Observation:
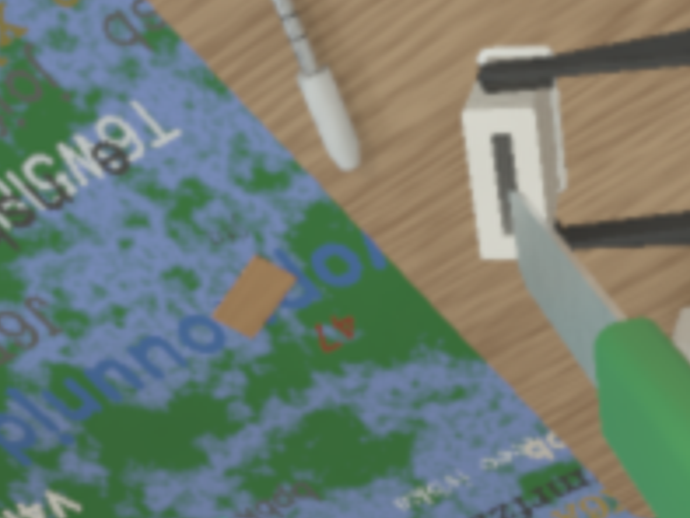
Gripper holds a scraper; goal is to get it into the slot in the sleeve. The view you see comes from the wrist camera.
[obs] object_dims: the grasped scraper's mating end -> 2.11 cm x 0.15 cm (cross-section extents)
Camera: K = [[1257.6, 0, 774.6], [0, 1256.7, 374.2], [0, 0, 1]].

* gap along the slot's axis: 19.0 mm
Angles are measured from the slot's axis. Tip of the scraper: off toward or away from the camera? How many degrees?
Away, 7°
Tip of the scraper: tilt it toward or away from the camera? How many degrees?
Toward, 7°
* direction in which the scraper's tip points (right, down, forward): [-0.42, -0.43, 0.80]
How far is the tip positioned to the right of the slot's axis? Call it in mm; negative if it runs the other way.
+3.8
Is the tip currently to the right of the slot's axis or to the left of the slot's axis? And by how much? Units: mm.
3.8 mm right
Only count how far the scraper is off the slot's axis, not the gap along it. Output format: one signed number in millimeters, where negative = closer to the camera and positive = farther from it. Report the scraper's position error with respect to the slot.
1.4
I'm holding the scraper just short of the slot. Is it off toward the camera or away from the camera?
It's off away from the camera.
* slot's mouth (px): [507, 186]
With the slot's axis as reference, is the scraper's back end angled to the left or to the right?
right
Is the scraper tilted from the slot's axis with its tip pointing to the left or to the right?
left
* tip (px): [515, 228]
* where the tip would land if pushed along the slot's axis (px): [522, 196]
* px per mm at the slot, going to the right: 4.6
